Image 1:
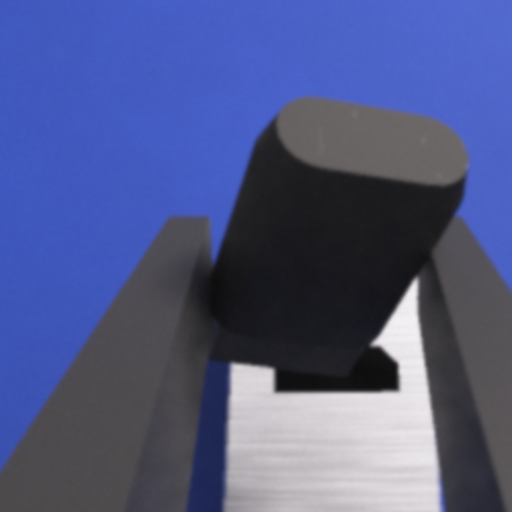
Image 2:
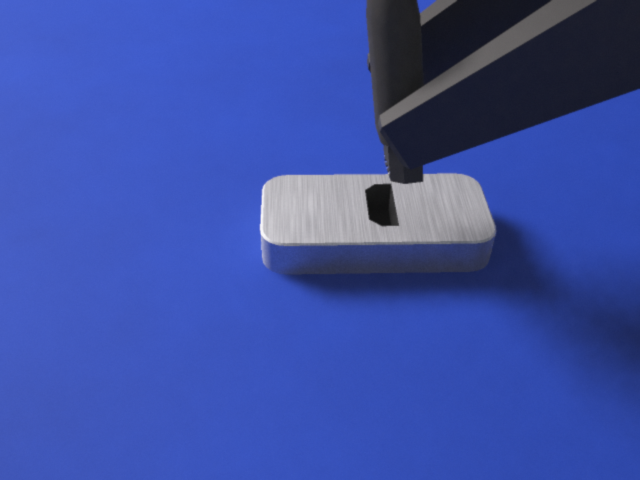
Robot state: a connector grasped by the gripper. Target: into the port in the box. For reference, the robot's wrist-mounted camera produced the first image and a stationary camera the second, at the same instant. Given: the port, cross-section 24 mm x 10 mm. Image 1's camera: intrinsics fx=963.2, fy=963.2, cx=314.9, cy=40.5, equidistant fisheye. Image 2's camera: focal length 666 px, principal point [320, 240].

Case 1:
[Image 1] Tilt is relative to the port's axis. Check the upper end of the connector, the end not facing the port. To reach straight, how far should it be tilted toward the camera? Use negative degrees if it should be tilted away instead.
7°

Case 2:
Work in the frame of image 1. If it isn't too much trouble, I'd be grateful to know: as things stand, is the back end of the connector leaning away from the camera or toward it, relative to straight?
Away

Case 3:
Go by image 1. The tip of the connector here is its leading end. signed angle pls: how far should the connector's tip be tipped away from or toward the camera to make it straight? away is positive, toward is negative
+7°

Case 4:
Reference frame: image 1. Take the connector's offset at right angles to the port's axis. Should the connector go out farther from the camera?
Yes

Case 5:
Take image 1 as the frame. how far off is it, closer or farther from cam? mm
closer, 4.1 mm

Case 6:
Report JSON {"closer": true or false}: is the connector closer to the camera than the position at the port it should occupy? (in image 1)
{"closer": true}

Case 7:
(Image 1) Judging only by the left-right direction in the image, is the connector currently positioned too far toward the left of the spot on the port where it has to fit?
Yes

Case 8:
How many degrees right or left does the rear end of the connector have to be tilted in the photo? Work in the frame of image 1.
15° left.
